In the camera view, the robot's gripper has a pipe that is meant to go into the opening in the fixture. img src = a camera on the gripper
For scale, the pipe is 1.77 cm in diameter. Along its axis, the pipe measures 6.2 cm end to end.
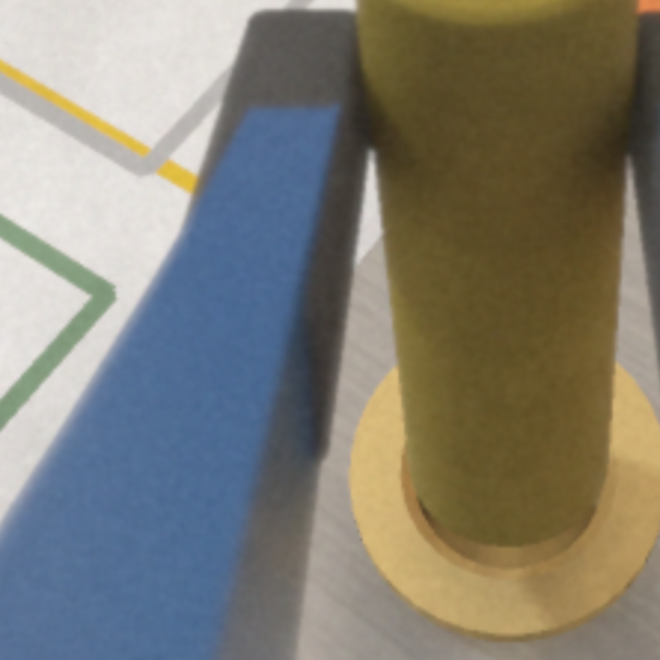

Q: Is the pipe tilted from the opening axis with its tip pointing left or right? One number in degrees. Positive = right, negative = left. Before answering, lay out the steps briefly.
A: Tip at (508, 454)
50 mm back along its center line: (498, 54)
If it were straight, that would be at (509, 201)
The difference has a component of 11.8 px left
At about 15.94 px/mm, that's 11.8 / 15.94 = 0.7 mm
Its tail end leans asin(0.7 / 50) = 1° that way, so its tip points right
=> 1
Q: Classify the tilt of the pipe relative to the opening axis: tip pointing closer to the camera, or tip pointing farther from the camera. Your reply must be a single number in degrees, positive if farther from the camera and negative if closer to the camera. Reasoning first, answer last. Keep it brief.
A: Tip at (508, 454)
50 mm back along its center line: (498, 54)
If it were straight, that would be at (509, 201)
The difference has a component of 156.4 px farther from the camera
At about 13.93 px/mm, that's 156.4 / 13.93 = 11.2 mm
Its tail end leans asin(11.2 / 50) = 13° that way, so its tip points closer to the camera
=> -13
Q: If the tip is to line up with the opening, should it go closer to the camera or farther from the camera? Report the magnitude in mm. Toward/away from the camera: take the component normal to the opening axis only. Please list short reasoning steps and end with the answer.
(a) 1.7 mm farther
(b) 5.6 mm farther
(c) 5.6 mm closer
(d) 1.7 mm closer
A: Tip at (508, 454), opening at (508, 468)
Gap along the axis ≈ 9.9 mm
Pushed straight in, it lands at (508, 486)
Its miss has a component of 17.7 px closer to the camera
Scale that way ≈ 10.54 px/mm
Offset = 17.7 / 10.54 = 1.7 mm
=> a
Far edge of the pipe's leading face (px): (509, 369)
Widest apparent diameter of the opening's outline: 190 px
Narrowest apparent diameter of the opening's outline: 186 px
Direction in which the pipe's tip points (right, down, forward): [0.03, 0.69, 0.72]
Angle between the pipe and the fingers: 72 deg
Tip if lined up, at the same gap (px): (508, 435)
